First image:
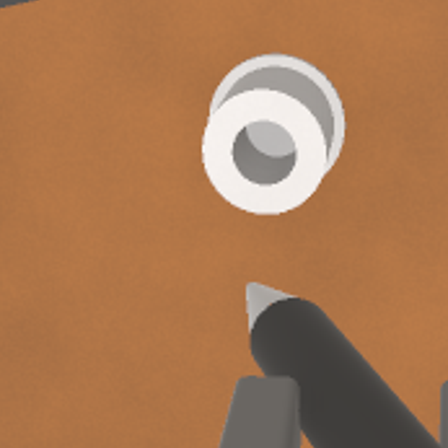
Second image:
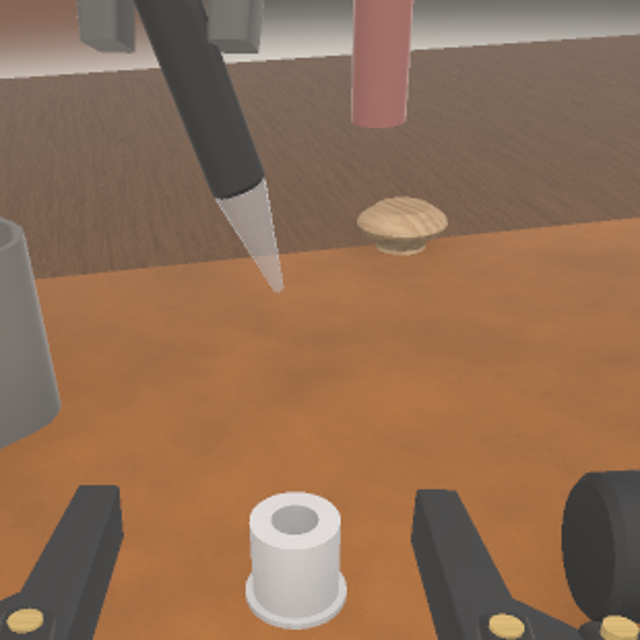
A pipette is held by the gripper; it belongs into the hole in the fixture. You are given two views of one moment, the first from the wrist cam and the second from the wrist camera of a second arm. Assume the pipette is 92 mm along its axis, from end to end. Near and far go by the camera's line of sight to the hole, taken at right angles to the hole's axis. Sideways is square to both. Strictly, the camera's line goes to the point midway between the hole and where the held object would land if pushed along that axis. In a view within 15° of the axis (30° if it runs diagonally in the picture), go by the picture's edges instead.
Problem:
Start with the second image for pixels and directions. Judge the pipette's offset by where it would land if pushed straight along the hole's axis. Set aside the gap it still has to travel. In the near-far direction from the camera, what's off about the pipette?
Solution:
It's too far from the camera.
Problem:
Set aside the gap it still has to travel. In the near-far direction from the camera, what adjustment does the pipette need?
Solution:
Move it nearer the camera.
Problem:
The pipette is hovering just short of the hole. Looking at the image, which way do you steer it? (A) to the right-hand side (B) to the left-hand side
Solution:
A
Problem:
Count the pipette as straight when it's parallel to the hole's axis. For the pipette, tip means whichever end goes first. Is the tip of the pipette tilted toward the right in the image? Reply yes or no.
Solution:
yes
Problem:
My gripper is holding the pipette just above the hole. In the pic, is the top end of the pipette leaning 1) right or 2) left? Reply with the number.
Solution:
2
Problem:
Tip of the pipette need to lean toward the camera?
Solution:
No
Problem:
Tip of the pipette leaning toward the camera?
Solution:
Yes
